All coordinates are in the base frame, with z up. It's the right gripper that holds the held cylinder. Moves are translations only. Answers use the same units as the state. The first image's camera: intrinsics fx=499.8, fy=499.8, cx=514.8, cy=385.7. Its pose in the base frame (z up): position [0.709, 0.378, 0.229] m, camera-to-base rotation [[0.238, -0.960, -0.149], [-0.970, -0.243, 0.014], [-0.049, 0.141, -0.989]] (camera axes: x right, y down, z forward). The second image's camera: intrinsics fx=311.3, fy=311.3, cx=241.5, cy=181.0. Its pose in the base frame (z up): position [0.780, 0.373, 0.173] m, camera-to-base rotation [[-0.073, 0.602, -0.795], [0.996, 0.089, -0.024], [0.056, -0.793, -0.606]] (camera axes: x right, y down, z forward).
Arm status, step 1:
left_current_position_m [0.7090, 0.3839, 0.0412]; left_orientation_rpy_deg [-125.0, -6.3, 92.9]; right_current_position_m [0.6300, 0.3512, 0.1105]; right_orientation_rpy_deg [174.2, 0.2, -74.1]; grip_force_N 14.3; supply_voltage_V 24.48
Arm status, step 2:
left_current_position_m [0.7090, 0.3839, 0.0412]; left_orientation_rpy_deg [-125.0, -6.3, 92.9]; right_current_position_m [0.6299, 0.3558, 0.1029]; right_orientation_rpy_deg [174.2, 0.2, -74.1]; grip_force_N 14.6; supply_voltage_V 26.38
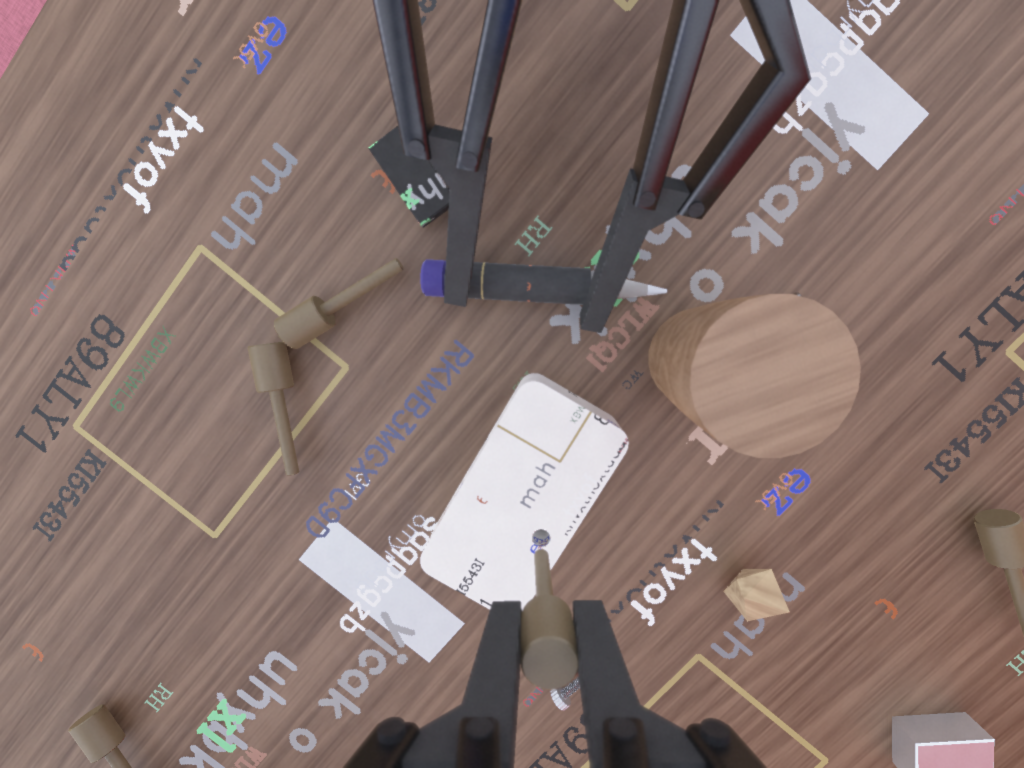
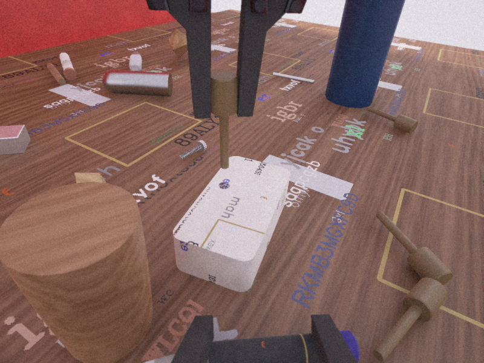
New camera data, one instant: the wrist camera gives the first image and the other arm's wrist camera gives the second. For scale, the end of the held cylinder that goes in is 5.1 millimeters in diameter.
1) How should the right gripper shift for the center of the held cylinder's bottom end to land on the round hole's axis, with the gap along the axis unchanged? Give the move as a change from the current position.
[-0.0004, -0.0001, 0.0000]

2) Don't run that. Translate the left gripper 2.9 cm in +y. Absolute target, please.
[0.7090, 0.4129, 0.0412]
